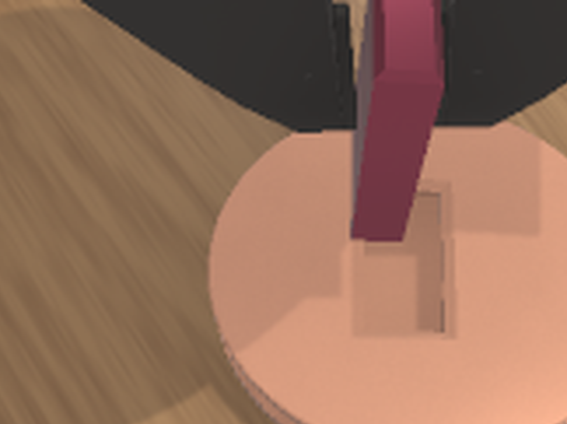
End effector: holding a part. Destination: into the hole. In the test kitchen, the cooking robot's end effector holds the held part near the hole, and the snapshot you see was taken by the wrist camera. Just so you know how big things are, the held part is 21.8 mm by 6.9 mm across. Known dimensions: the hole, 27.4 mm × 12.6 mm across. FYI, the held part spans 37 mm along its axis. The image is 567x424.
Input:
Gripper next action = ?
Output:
Shift the part 6 mm right. Then push it straight in.
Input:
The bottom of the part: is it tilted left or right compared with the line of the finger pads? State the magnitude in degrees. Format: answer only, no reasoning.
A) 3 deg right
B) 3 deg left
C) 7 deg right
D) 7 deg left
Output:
D
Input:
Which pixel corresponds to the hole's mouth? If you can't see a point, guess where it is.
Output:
(403, 253)
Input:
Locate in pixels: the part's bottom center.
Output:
(375, 182)
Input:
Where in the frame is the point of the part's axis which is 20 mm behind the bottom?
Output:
(391, 98)
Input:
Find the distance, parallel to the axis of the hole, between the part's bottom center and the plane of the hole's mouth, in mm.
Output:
18 mm
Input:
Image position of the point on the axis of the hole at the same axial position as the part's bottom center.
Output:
(415, 196)
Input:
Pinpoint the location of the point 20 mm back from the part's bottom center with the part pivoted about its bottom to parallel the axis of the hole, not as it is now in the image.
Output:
(386, 98)
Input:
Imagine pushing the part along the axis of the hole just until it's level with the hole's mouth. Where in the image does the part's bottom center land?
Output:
(368, 241)
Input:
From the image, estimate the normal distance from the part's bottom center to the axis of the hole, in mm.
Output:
6
